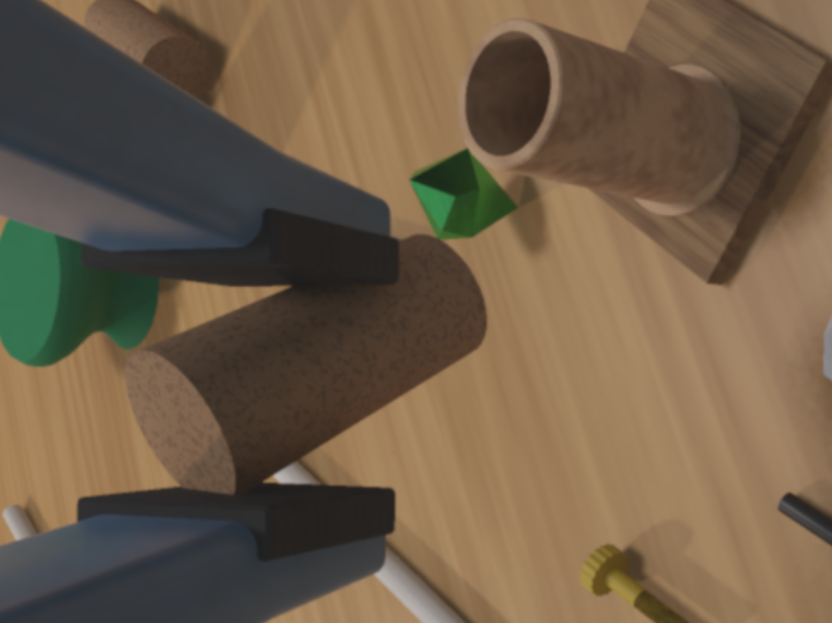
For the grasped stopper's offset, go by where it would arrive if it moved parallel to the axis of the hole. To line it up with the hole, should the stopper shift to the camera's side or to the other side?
the other side
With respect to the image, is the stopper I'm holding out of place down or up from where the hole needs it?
down
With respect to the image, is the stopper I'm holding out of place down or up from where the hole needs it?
down
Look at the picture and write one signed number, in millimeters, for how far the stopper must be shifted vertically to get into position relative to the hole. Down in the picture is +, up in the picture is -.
-30.2 mm
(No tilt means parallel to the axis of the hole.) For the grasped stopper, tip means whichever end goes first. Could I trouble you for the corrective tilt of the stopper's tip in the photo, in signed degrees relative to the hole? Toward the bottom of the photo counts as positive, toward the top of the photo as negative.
+26°
